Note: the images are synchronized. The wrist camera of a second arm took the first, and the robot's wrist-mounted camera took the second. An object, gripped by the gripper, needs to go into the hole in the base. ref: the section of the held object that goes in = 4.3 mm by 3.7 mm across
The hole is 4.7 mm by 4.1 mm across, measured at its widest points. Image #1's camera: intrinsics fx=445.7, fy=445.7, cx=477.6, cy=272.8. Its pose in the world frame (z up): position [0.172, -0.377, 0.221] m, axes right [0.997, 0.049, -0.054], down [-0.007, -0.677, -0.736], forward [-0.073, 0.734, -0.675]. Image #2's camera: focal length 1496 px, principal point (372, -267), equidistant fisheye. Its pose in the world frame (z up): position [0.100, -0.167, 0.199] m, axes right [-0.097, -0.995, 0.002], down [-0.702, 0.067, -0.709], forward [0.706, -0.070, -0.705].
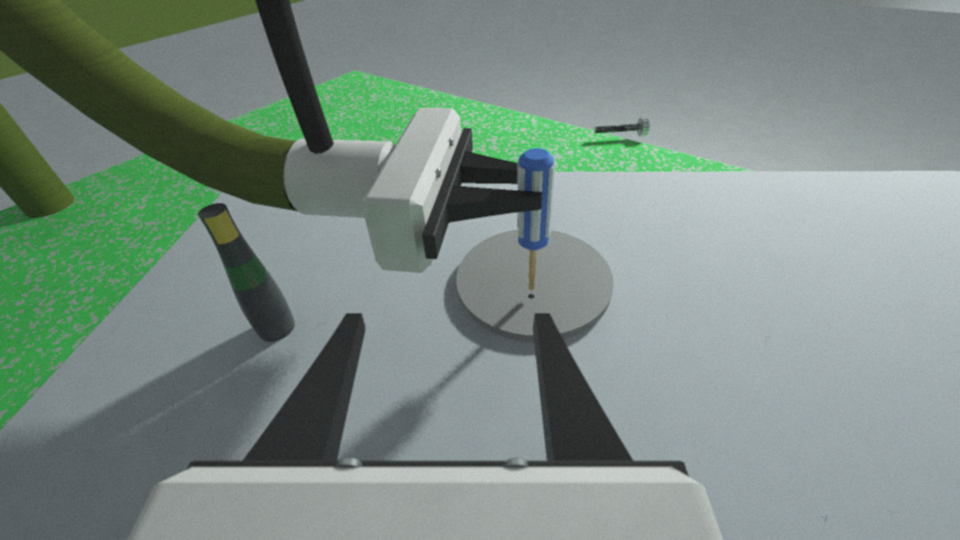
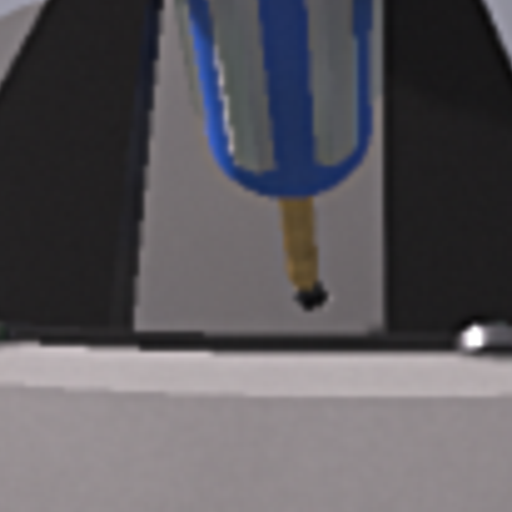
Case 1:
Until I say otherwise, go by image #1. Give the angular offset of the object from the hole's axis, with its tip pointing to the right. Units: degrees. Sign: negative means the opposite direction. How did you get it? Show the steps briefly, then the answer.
Tip at (531, 288)
50 mm back along its center line: (533, 227)
If it were straight, that would be at (533, 227)
The difference has a component of 0.0 px to the left
At about 1.72 px/mm, that's 0.0 / 1.72 = 0.0 mm
Its top leans asin(0.0 / 50) = 0° that way
Answer: 0
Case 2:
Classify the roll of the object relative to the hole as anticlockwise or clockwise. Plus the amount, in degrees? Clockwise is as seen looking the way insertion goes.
Hard to tell from this view: probably between 23 deg clockwise and 15 deg anticlockwise. I'd look again from closer, or from another side.
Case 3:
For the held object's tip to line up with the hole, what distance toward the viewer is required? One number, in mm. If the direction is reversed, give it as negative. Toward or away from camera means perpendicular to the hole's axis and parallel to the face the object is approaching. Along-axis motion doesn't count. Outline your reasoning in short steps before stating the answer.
Image #1: tip at (531, 288), hole at (531, 296)
Image #2: tip at (303, 277), hole at (313, 295)
Let g be the gap along the axis, d the offset away from image #1's camera, and s the offset to the right in image #1
s ≈ 0.0 mm
In image #1 it looks 5.0 mm out along the axis: 0.7 g + 0.71 d = 5.0
In image #2 it looks -1.1 mm across the axis (right is positive): -1.0 d + 0.06 s = -1.1
Solving: g = 6.0 mm, d = 1.1 mm
Answer: +1.1
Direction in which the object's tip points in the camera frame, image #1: [0.05, 0.74, 0.68]
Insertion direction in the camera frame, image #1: [0.05, 0.74, 0.68]
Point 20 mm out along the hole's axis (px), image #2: (308, 232)
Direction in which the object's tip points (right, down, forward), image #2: [0.00, 0.71, 0.71]
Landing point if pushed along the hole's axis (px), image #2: (304, 295)
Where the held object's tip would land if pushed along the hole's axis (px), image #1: (531, 295)
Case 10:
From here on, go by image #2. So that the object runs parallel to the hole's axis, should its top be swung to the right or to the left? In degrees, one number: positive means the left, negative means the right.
0
